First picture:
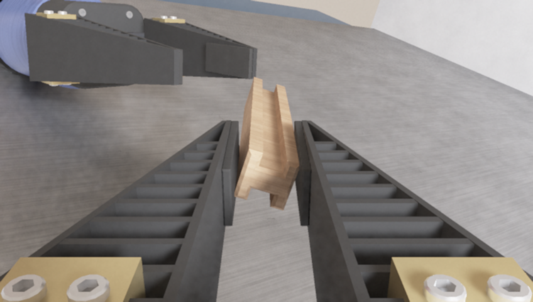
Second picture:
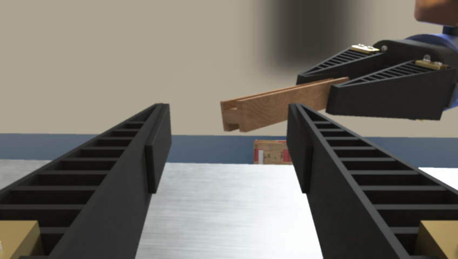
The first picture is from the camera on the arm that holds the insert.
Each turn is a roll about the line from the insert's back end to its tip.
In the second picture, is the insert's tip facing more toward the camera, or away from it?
toward
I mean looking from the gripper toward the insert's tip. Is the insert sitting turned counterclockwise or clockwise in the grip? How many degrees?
18.1° clockwise
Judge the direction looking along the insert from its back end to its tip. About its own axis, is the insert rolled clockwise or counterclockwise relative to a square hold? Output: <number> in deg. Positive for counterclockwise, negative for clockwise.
-18.1
